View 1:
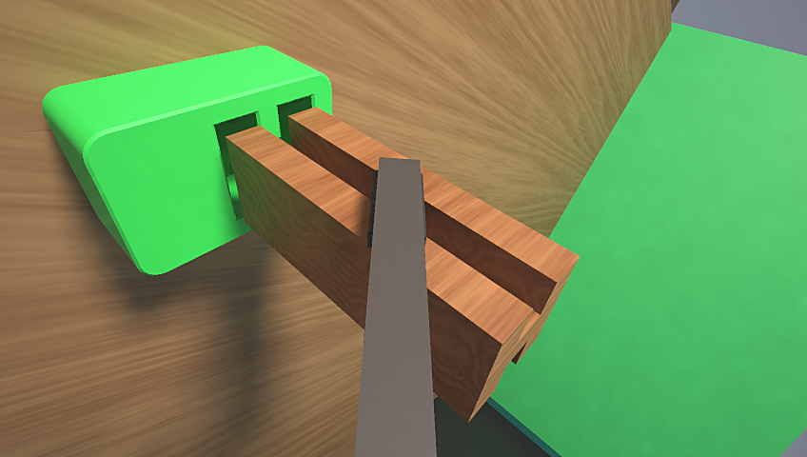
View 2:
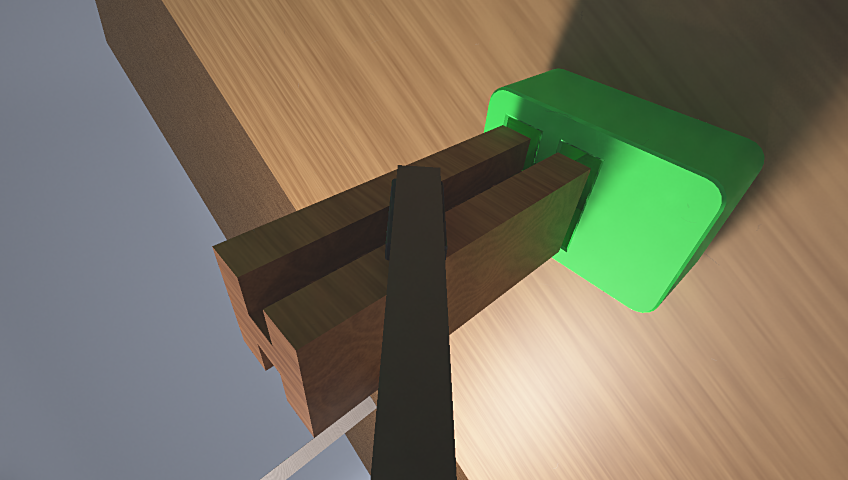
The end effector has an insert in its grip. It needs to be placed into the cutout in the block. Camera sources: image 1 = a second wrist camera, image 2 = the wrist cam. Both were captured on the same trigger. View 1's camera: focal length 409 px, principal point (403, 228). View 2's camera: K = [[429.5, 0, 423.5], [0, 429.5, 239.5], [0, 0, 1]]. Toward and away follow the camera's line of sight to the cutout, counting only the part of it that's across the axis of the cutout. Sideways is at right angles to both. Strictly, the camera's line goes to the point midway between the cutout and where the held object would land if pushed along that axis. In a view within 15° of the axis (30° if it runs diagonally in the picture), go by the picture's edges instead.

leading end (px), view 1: (280, 165)
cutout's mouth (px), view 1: (274, 157)
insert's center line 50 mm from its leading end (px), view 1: (363, 225)
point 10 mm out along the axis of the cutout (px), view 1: (289, 168)
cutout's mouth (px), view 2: (536, 184)
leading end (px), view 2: (531, 189)
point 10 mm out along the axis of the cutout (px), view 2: (522, 192)
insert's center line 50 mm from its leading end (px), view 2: (443, 240)
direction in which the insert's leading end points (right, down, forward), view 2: [0.73, -0.41, 0.55]
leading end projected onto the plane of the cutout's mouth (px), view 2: (539, 184)
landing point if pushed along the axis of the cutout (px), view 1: (272, 159)

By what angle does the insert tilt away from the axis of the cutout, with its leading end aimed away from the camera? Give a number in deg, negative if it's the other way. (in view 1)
0

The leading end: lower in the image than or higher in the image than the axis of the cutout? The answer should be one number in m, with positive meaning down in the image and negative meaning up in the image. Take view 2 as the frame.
0.0007

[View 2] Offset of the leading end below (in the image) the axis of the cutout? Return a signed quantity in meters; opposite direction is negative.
0.0007
